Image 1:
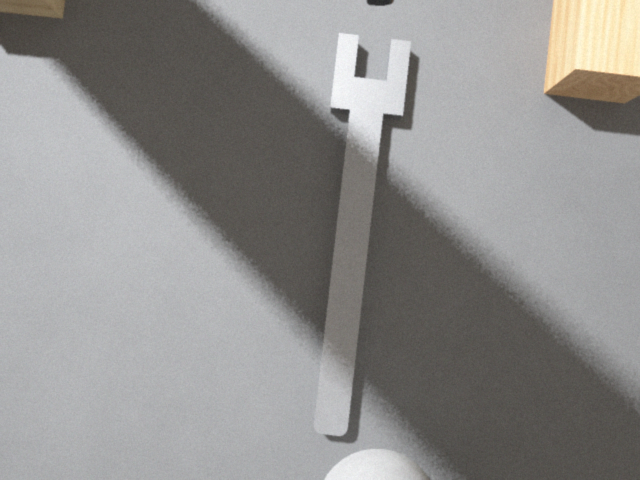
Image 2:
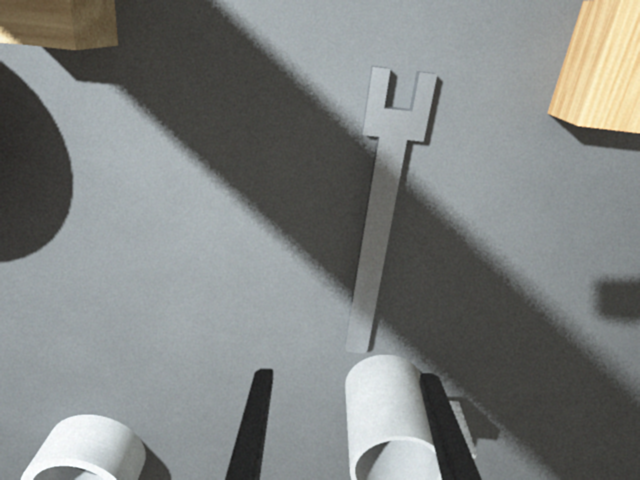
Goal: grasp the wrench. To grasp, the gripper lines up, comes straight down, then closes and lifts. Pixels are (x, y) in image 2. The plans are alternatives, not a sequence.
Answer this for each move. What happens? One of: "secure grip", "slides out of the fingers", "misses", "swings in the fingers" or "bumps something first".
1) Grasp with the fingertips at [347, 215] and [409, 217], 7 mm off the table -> secure grip
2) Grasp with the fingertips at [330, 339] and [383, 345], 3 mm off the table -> swings in the fingers
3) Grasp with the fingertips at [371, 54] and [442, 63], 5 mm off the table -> misses
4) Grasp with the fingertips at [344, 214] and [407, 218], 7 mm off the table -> secure grip
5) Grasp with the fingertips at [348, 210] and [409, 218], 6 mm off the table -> secure grip
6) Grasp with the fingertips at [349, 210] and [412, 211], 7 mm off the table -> secure grip
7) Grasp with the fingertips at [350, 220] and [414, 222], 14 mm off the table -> misses
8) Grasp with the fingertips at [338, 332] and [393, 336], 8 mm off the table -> swings in the fingers
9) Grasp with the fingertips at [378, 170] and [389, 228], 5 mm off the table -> bumps something first
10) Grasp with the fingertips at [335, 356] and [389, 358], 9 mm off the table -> bumps something first
